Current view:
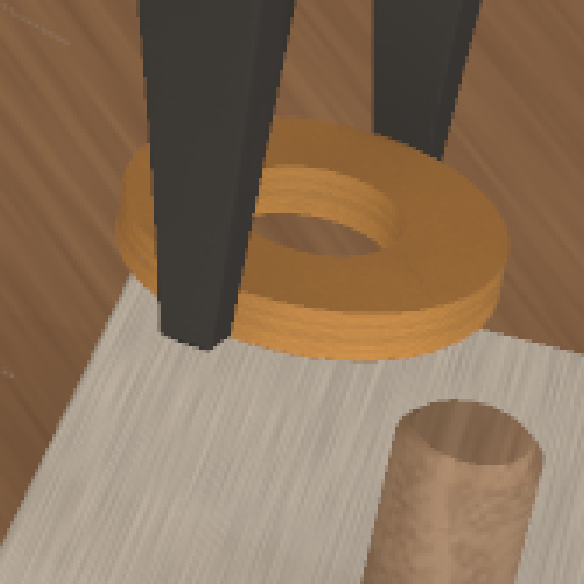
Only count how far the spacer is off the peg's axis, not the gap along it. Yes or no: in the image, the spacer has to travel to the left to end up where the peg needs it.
No
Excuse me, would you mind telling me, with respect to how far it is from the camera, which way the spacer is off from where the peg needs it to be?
Too far from the camera
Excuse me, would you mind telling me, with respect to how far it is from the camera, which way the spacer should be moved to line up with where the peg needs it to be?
Nearer the camera
